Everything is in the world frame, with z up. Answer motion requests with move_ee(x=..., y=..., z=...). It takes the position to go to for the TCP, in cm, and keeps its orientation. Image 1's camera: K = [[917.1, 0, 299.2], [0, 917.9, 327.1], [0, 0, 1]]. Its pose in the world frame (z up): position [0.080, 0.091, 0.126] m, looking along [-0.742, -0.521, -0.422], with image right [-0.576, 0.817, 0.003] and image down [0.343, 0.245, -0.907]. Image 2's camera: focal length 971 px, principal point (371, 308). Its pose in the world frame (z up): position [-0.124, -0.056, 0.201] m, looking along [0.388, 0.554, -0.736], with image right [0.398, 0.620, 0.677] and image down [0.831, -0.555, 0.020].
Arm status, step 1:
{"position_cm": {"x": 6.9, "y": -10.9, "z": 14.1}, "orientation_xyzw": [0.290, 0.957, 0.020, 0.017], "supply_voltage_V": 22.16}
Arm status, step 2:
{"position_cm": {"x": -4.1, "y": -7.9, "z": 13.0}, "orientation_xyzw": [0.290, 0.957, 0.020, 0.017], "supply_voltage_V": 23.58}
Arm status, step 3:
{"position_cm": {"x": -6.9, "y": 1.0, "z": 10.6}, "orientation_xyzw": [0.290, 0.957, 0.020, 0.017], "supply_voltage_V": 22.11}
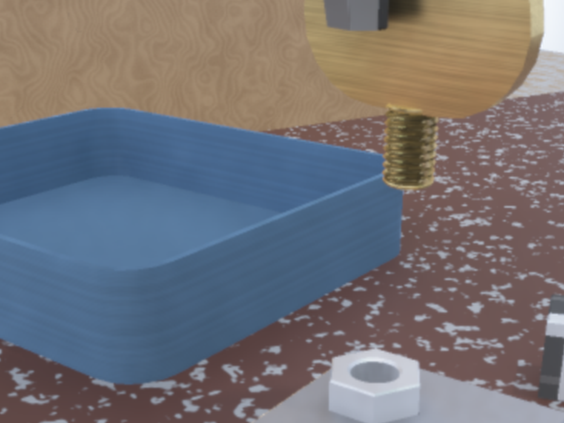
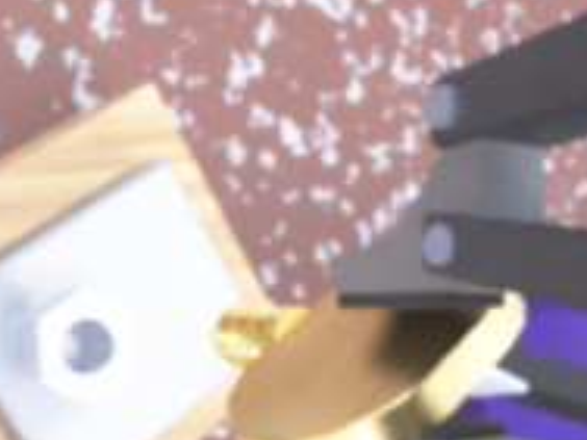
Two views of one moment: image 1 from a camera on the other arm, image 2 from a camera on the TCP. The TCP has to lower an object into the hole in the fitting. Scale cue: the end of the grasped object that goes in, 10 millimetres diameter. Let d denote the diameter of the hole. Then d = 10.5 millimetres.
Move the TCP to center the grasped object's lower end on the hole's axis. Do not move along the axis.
move_ee(x=-6.8, y=0.5, z=10.6)
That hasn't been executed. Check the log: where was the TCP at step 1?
{"x": 6.9, "y": -10.9, "z": 14.1}
